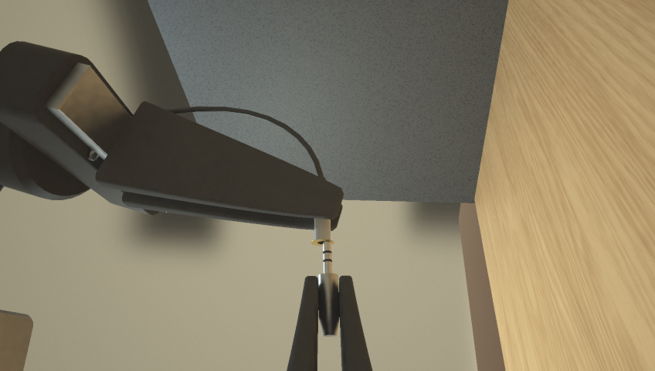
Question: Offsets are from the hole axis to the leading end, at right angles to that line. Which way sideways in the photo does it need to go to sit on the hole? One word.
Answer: left
